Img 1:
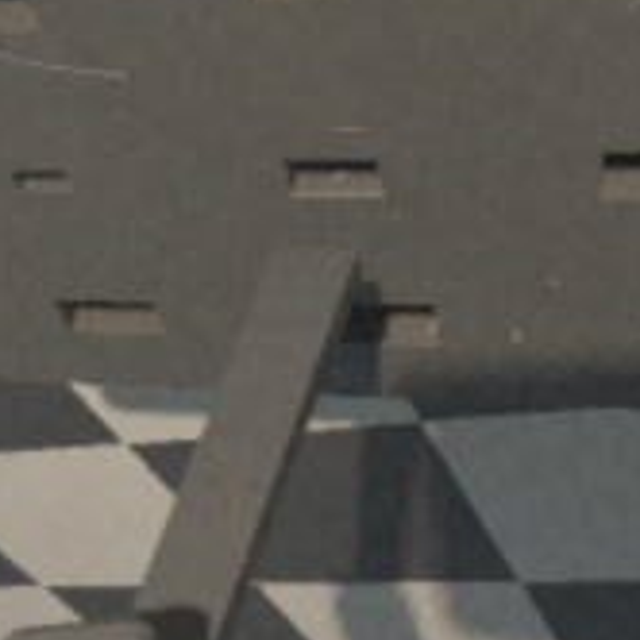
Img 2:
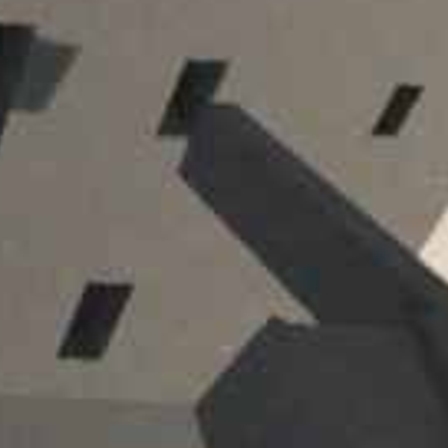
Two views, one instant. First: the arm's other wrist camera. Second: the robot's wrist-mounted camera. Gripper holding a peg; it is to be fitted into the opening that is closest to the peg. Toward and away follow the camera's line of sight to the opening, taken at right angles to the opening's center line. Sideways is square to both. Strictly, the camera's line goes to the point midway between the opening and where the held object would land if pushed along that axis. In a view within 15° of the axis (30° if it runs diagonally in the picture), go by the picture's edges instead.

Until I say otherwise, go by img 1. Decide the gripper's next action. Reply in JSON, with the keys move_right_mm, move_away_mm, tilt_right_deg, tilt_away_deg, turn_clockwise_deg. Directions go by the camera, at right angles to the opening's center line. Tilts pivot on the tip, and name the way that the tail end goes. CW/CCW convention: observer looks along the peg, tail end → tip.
{"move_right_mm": -0.4, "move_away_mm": -1.2, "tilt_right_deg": 7, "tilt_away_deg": -3, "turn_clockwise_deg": 0}
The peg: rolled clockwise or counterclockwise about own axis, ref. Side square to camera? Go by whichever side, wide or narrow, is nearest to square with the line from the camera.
Counterclockwise
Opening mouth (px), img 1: (333, 178)
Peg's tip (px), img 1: (320, 258)
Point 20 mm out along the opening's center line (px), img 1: (289, 370)
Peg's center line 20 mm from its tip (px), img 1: (244, 458)
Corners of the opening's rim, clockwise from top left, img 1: (283, 163), (375, 162), (382, 194), (292, 194)
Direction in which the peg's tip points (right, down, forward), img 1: [0.34, -0.84, 0.42]
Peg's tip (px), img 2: (204, 138)
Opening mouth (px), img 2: (190, 100)
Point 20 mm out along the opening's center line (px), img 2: (270, 210)
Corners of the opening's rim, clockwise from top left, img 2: (186, 61), (226, 63), (193, 138), (154, 136)
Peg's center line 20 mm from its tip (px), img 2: (304, 233)
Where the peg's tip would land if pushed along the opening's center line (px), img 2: (177, 100)
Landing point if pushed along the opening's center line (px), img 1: (335, 189)
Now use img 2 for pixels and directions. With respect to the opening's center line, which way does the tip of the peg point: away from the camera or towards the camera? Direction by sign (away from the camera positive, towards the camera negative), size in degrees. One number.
5
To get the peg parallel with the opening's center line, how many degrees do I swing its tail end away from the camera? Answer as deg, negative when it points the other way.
5
